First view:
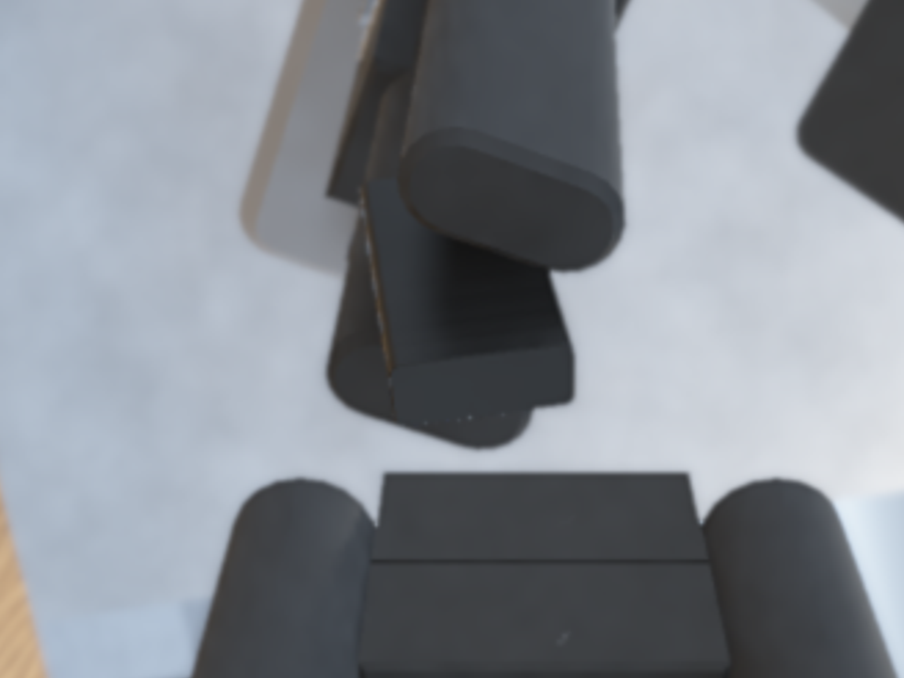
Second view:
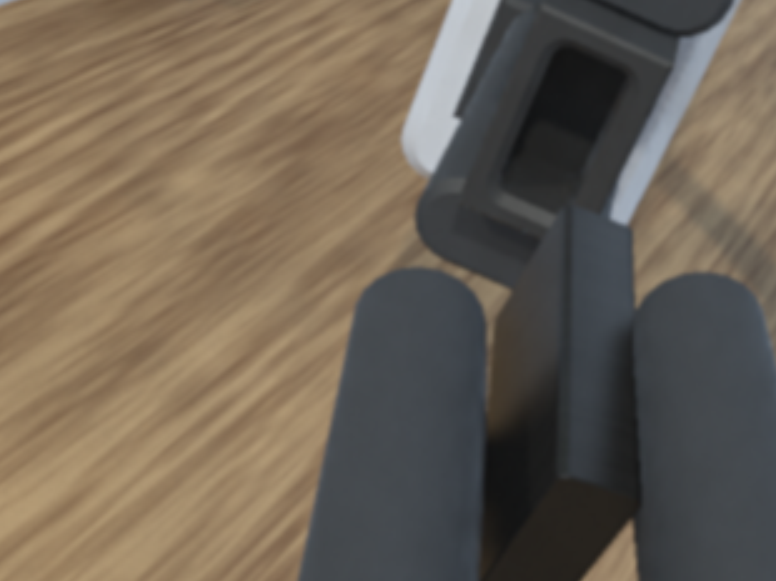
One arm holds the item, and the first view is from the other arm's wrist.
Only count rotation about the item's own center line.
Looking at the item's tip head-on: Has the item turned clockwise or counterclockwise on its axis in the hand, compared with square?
counterclockwise
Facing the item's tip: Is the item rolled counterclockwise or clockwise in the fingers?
counterclockwise
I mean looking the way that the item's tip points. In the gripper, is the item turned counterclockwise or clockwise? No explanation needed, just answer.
clockwise
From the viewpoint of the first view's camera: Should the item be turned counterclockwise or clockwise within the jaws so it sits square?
clockwise
